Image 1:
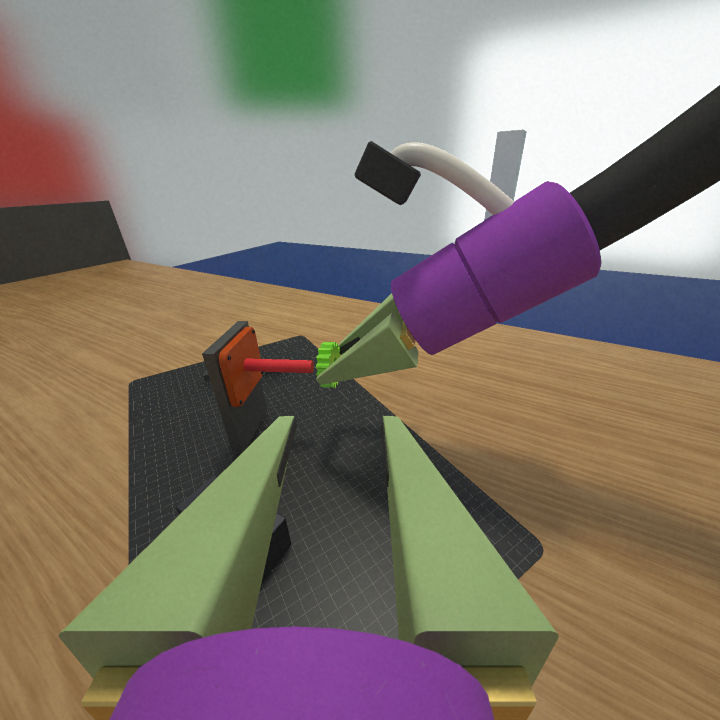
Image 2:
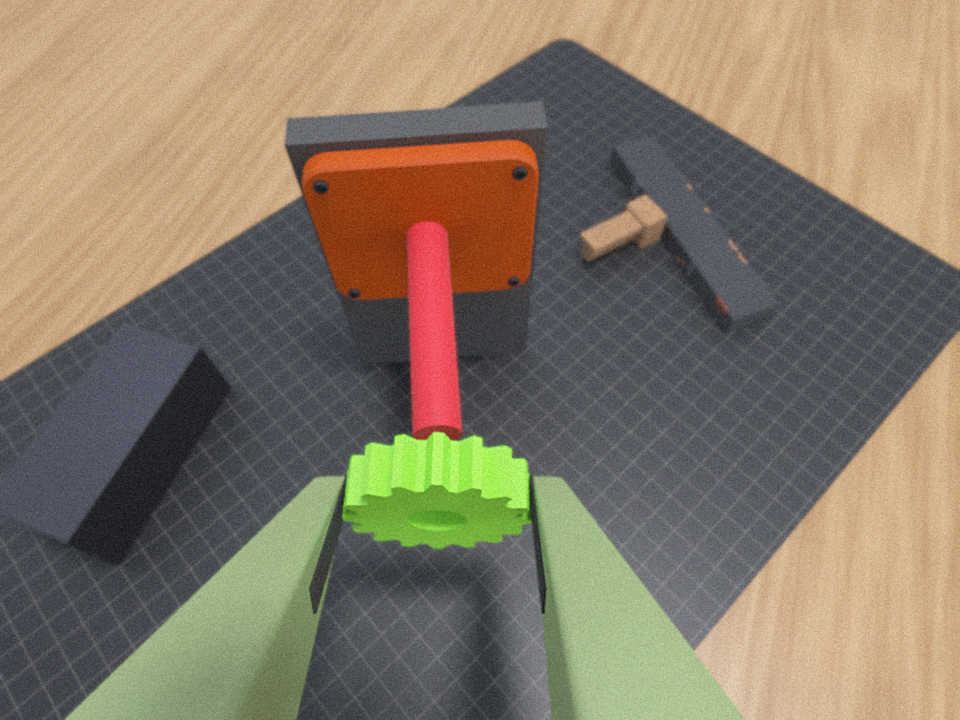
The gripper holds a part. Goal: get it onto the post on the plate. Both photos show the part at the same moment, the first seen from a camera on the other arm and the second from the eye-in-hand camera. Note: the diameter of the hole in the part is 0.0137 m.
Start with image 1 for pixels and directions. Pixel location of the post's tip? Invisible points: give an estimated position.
(312, 366)
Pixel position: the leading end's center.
(323, 364)
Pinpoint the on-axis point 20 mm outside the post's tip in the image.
(333, 367)
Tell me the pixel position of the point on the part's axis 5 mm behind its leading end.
(328, 364)
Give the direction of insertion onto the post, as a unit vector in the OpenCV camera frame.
[-0.99, -0.03, 0.11]
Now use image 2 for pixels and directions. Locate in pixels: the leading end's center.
(439, 473)
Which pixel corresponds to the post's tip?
(437, 435)
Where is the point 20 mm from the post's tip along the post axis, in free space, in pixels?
(441, 513)
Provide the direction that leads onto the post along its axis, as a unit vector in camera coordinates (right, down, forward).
[-0.08, -0.87, 0.49]
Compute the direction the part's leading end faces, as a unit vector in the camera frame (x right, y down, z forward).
[0.00, -0.84, 0.54]
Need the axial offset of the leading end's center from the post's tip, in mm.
11.1 mm
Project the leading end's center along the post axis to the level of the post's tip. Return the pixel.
(437, 430)
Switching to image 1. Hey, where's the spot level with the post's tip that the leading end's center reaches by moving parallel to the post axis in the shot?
(312, 364)
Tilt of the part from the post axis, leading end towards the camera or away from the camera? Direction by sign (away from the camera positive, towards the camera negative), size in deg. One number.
6
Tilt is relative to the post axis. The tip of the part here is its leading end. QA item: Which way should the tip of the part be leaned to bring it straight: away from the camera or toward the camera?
The tip should be leaned 6° toward the camera.
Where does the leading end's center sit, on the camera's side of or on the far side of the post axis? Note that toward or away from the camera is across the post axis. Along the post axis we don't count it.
camera's side
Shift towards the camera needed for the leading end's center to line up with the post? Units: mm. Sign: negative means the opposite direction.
-1.4
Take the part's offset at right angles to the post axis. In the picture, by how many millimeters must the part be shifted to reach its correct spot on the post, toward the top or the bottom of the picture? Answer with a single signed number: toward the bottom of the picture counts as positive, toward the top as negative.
+2.4 mm
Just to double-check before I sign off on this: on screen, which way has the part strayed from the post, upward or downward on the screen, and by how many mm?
Upward, 2.4 mm
